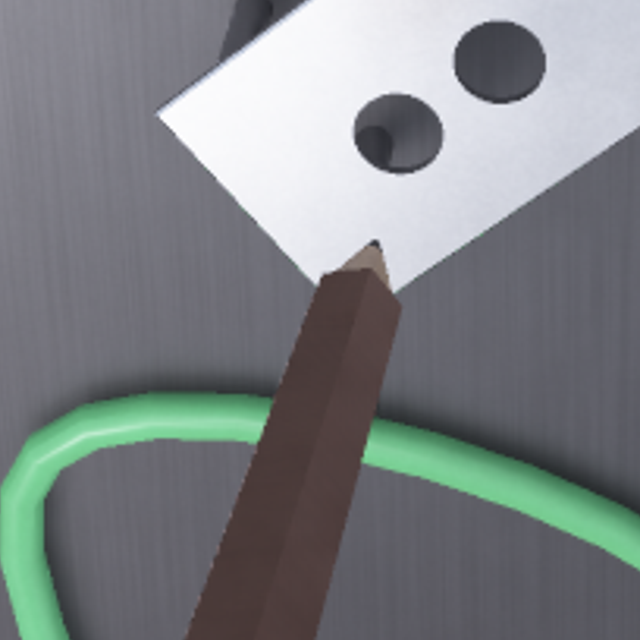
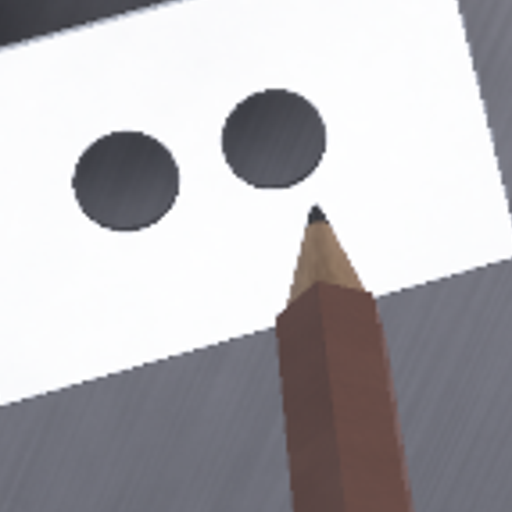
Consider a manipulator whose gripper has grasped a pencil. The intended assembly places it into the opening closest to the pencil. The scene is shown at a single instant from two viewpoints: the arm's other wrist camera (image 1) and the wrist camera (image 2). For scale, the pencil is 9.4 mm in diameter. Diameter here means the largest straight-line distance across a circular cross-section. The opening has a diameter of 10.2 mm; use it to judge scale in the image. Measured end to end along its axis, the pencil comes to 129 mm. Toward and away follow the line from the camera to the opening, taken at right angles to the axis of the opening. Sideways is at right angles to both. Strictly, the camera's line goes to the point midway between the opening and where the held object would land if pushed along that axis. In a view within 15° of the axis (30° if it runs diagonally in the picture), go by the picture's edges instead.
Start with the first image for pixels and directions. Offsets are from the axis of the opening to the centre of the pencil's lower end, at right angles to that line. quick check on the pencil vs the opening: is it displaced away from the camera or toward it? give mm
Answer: away from the camera, 1 mm
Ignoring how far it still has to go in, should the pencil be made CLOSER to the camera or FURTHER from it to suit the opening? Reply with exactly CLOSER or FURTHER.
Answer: CLOSER
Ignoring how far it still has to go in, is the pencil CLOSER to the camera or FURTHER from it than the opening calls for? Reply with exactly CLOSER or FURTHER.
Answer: FURTHER
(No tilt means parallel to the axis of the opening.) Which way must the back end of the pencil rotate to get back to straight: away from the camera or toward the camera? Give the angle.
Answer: Away from the camera, 12°
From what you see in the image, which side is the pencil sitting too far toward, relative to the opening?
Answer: The left
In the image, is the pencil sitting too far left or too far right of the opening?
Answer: Left
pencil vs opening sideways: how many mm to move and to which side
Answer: 1 mm, right
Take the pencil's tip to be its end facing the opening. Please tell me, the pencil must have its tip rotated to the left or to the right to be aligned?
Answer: To the left.
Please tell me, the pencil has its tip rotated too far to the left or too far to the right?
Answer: Too far to the right.
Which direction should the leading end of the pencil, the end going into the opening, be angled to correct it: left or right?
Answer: left
